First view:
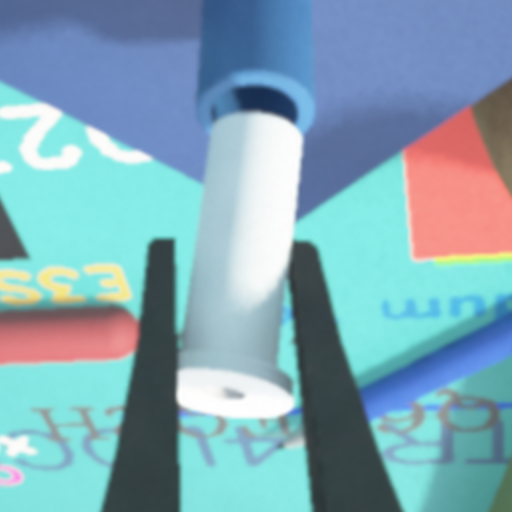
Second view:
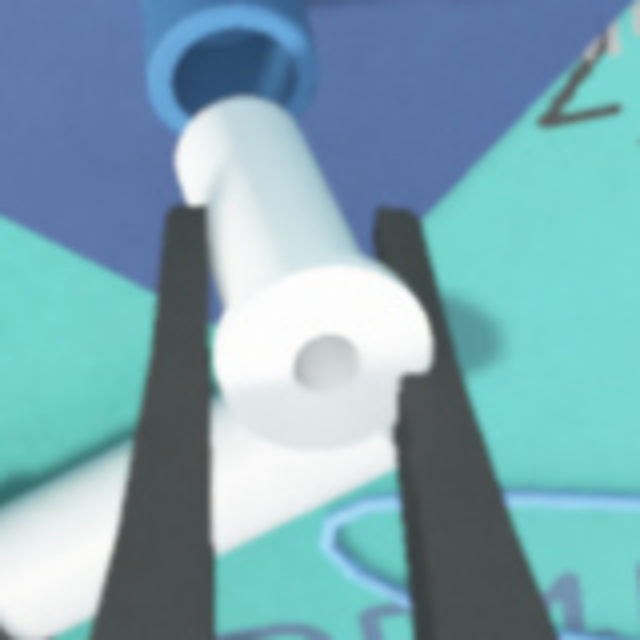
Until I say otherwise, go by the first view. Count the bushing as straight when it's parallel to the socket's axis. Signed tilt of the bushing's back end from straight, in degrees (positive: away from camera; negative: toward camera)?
+10.2°
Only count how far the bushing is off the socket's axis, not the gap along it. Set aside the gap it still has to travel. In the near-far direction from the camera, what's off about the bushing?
It's too near the camera.
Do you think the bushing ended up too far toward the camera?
Yes
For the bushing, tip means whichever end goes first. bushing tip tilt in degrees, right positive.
5.4
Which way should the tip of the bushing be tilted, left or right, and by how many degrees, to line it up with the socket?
Left, 5.4 degrees
